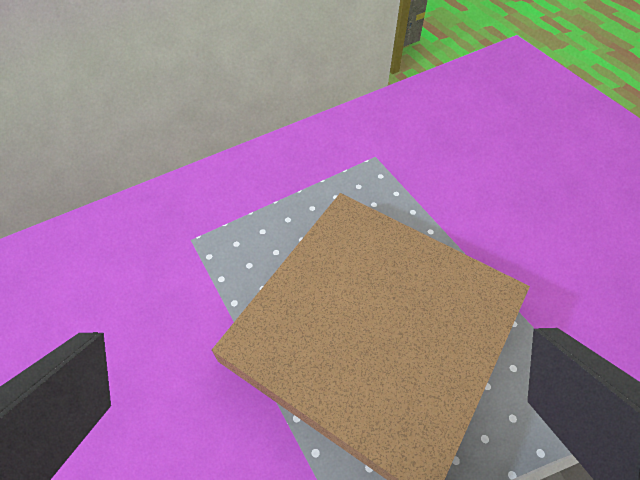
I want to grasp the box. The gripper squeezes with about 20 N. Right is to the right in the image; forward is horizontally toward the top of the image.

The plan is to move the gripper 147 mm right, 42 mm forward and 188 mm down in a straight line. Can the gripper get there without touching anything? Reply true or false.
true
